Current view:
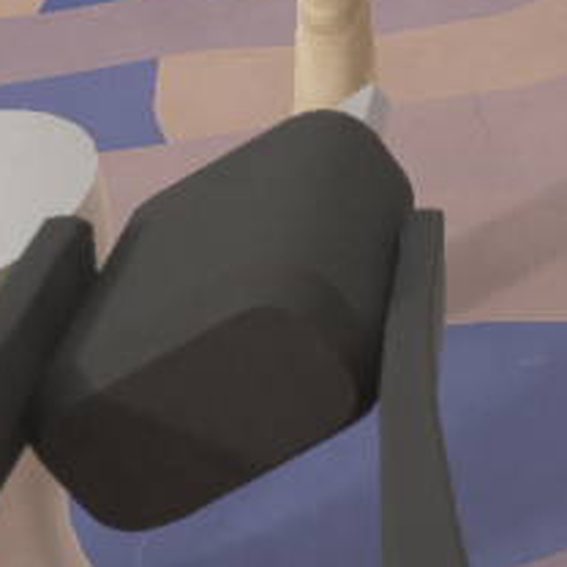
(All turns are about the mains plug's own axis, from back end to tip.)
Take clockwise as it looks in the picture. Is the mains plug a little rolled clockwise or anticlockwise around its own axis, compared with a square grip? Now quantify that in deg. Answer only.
Anticlockwise, 31.8°
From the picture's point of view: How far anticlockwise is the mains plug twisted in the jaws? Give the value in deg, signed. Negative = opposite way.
31.8
